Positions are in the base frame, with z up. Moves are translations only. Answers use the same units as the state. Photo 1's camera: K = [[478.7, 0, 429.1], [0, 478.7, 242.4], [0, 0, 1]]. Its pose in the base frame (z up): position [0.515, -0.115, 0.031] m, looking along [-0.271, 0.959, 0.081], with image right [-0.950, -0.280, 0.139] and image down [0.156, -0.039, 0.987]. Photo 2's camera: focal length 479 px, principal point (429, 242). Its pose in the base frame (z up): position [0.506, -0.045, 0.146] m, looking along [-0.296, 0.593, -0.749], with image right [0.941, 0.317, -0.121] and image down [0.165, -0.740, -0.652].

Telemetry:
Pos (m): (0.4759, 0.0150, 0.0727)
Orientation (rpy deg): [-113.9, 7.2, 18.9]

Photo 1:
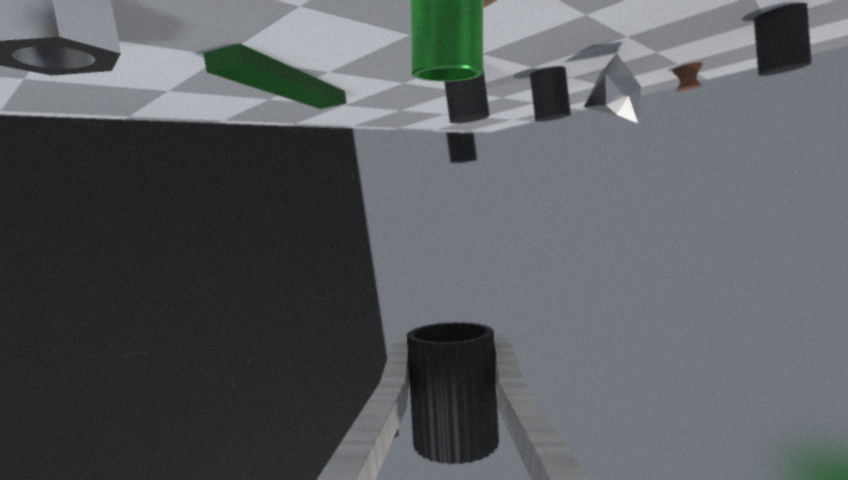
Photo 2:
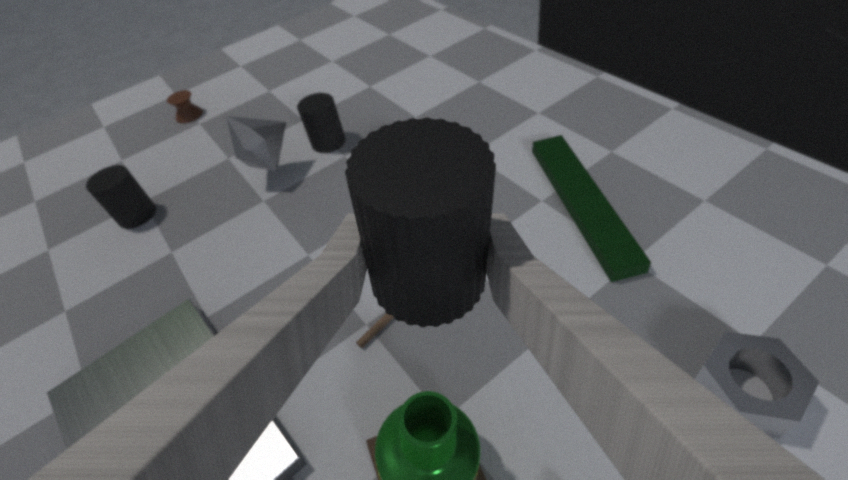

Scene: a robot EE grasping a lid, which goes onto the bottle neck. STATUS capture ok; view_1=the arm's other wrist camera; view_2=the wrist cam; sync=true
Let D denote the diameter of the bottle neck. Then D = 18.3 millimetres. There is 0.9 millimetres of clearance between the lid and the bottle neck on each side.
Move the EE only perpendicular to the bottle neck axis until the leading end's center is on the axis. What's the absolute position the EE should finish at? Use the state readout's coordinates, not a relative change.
(0.4759, 0.0150, 0.0727)
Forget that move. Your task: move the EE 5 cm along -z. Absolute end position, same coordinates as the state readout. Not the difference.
(0.4759, 0.0150, 0.0227)
